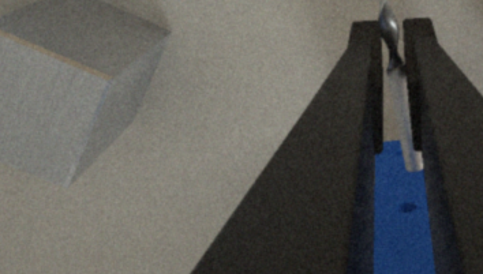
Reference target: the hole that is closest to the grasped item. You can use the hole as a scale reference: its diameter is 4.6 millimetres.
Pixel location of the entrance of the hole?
(406, 206)
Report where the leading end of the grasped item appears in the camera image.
(415, 168)
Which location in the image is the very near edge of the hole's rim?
(407, 212)
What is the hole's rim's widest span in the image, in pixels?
20
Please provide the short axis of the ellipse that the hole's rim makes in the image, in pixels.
10
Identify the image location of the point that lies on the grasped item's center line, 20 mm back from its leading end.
(399, 82)
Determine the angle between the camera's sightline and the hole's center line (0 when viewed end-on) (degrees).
61.3
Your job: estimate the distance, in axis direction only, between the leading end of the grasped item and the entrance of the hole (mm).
9.6
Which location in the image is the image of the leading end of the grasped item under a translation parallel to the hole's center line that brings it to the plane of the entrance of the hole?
(419, 208)
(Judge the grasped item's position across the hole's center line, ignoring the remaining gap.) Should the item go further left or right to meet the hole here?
left
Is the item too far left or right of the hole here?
right
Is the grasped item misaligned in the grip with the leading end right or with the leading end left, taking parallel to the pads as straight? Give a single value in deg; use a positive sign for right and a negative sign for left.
7.8
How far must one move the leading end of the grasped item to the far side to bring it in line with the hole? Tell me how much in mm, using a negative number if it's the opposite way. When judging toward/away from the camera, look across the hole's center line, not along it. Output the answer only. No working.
1.5
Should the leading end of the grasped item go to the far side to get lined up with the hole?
Yes
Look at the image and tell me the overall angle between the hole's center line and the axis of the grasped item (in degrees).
5.3
